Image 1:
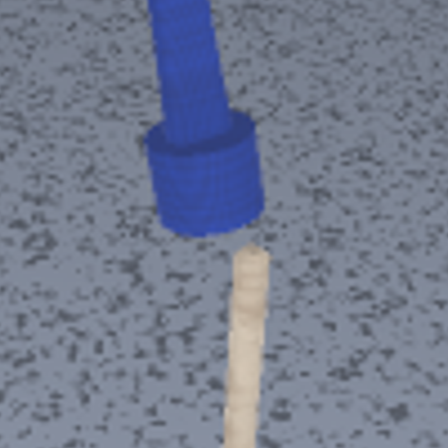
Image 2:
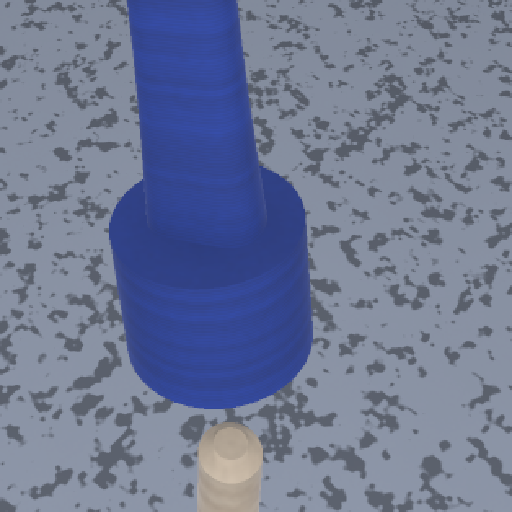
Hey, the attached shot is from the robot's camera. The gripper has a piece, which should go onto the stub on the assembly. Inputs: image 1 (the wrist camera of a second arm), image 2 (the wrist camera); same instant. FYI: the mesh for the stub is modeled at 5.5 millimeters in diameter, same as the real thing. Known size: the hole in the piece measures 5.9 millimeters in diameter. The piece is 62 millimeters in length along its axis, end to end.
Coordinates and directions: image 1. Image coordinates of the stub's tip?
[252, 249]
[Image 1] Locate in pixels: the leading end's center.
[212, 211]
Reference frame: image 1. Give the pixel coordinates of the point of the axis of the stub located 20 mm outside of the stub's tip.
[261, 126]
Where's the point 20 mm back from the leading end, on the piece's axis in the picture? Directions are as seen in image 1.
[191, 85]
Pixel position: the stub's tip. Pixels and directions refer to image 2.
[230, 443]
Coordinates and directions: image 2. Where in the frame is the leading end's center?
[220, 336]
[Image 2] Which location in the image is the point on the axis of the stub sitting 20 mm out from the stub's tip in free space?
[236, 287]
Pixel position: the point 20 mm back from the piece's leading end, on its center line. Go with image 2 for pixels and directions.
[198, 148]
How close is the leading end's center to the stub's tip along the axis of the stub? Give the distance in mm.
3.6 mm
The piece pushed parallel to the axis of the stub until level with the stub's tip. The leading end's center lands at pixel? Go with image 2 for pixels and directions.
[219, 361]
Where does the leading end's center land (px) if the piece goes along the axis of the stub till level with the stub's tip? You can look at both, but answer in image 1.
[211, 231]
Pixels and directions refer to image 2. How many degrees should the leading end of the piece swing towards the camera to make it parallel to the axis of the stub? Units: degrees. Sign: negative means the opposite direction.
-9
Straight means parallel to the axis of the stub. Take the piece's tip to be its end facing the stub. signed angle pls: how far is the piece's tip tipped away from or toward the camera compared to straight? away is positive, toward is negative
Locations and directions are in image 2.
-9°
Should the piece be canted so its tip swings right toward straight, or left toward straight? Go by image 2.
Left
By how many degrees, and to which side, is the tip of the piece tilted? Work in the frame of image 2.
6° to the right
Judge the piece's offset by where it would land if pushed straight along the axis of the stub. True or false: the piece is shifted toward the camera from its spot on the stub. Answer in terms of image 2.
False
